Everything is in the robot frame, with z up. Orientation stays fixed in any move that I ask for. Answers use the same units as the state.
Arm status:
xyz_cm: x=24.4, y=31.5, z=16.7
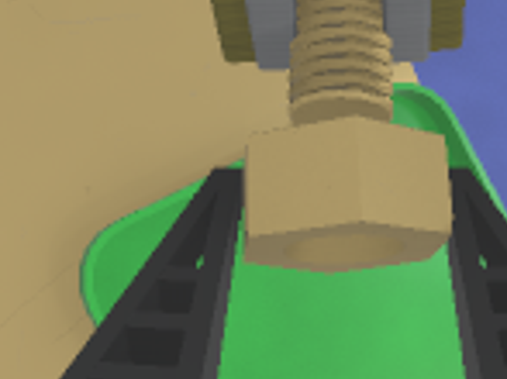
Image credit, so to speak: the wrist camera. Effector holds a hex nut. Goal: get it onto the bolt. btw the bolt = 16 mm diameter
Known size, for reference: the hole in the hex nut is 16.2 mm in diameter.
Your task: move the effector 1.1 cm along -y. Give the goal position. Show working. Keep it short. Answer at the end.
Now at x=24.4, y=31.5, z=16.7
Move by x=0.0, y=-1.1, z=0.0
x: 24.4 + 0.0 = 24.4
y: 31.5 - 1.1 = 30.4
z: 16.7 + 0.0 = 16.7
=> x=24.4, y=30.4, z=16.7
